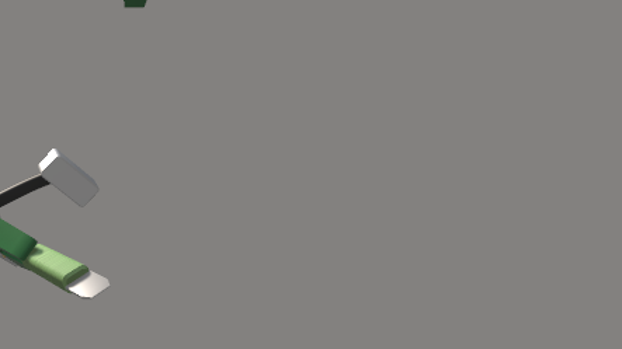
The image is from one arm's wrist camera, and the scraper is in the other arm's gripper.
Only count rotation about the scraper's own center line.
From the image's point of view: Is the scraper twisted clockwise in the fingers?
yes
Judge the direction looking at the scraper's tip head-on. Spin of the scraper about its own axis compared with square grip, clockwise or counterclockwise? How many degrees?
clockwise, 27°
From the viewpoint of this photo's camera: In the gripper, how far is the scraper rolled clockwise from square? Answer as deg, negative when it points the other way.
+27
